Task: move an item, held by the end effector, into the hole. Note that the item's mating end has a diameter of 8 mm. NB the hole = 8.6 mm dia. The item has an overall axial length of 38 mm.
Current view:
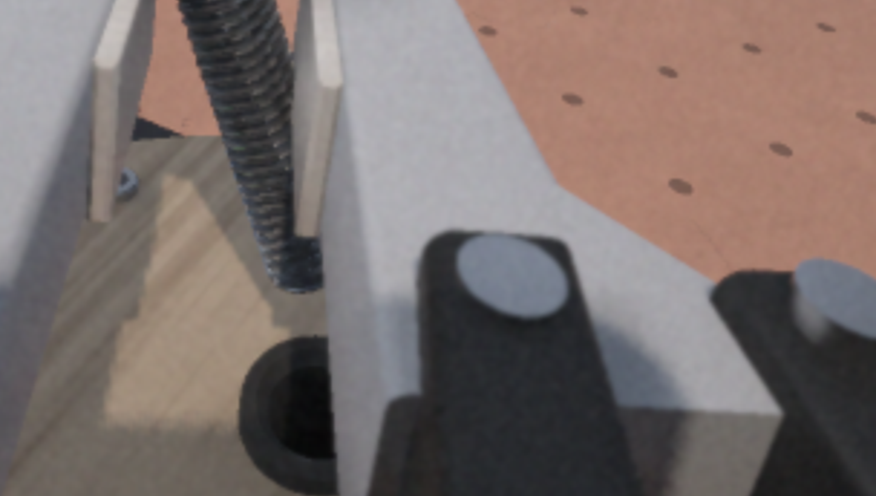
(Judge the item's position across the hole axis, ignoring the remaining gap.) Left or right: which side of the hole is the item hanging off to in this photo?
left
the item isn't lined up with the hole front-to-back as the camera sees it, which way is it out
back, away from the camera
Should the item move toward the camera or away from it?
toward
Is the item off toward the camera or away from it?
away
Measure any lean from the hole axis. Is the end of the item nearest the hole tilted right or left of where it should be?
right
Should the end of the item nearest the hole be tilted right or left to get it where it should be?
left
